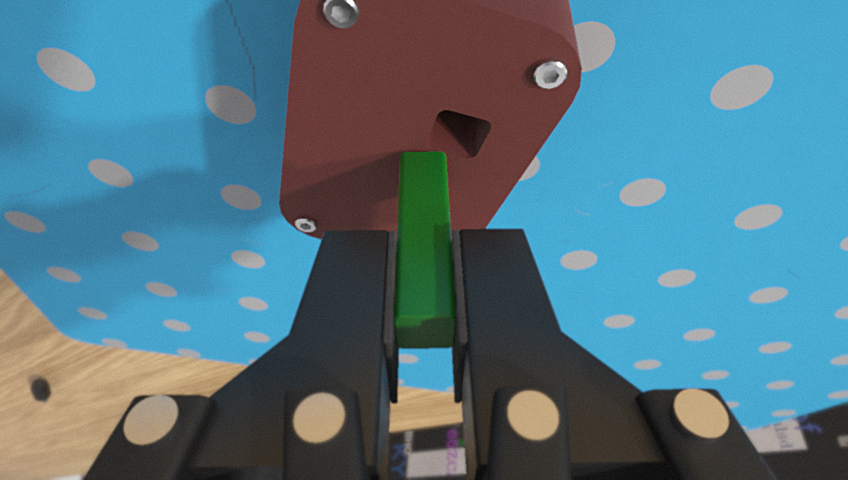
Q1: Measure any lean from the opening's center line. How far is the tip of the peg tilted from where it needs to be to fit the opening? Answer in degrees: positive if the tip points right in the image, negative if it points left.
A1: -4°
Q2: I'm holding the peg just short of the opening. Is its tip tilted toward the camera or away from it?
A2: Away from the camera.
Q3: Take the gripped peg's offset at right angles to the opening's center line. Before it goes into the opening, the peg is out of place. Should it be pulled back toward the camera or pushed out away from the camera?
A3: Pulled back
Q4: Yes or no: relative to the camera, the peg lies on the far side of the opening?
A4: Yes
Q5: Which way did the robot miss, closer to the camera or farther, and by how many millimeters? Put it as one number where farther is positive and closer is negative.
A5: +7.1 mm
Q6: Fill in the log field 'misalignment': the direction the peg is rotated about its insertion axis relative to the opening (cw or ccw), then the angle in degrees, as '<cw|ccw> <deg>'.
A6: ccw 17
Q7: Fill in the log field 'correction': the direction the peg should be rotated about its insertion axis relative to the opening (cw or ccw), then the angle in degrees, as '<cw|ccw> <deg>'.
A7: cw 17
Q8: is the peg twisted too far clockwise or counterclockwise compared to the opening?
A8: counterclockwise
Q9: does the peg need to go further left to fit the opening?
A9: no
